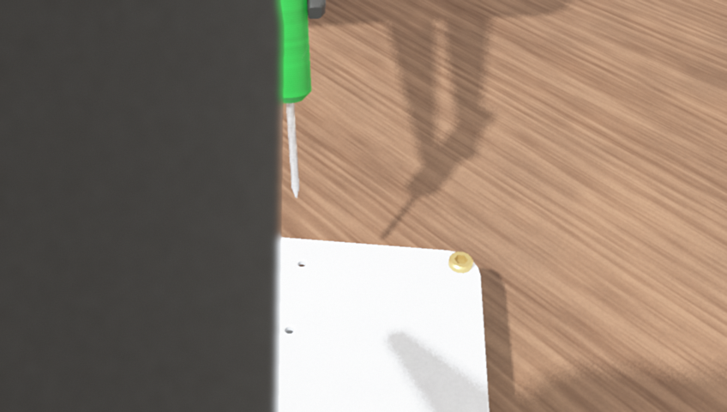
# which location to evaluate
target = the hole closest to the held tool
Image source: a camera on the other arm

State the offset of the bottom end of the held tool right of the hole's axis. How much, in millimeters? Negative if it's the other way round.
-1.0
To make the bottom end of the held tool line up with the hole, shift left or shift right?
Right
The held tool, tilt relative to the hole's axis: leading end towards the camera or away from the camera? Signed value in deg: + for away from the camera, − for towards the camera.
-16
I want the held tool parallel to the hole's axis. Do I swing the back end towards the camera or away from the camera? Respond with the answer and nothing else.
Towards
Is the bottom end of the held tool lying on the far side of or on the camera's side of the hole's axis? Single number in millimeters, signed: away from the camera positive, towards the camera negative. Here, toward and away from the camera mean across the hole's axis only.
2.6
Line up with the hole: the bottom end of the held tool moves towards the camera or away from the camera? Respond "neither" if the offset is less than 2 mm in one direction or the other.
Towards
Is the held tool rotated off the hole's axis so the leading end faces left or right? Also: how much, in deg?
Right, 2°
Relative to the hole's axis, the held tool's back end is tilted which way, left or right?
Left
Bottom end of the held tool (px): [296, 197]
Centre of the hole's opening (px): [301, 262]
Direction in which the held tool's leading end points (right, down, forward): [0.02, 0.90, 0.44]
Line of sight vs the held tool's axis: 65°
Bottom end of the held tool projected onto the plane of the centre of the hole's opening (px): [297, 256]
